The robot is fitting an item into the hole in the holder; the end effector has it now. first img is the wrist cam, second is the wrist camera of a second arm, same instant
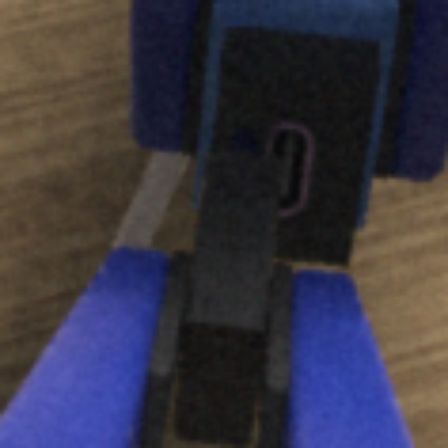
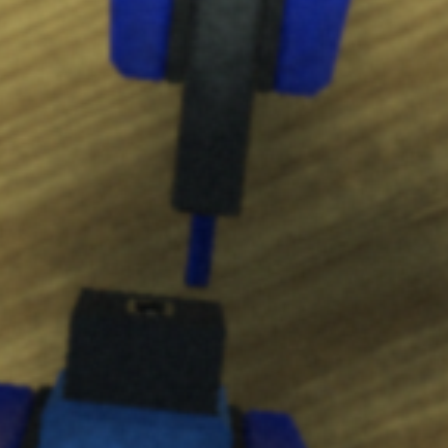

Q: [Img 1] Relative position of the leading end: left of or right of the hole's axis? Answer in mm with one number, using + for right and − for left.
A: -4.1

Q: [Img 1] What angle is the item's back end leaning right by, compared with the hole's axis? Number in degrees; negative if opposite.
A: 0.2

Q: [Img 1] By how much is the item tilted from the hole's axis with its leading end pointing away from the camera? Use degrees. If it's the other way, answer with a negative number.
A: 0.3

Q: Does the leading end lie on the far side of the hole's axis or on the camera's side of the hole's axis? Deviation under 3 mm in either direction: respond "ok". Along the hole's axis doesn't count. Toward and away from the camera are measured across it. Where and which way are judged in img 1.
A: ok

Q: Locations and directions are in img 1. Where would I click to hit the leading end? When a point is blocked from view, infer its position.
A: [243, 164]

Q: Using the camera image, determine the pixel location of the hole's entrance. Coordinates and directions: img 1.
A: [287, 169]

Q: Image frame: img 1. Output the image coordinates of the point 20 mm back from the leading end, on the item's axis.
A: [228, 289]

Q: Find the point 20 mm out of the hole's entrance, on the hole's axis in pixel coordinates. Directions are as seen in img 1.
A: [276, 293]

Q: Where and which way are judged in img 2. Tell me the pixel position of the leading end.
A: [196, 282]

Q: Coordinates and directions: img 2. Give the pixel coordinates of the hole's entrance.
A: [149, 307]

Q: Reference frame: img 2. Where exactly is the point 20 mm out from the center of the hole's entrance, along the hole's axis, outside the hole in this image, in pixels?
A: [172, 100]

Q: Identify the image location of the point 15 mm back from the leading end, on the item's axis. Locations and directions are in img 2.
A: [213, 124]

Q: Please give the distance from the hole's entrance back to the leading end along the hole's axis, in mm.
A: 3.1

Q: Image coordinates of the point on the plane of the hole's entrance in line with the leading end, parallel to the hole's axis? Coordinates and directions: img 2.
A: [192, 315]

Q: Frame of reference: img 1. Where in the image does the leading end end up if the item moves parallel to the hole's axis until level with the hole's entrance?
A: [245, 147]
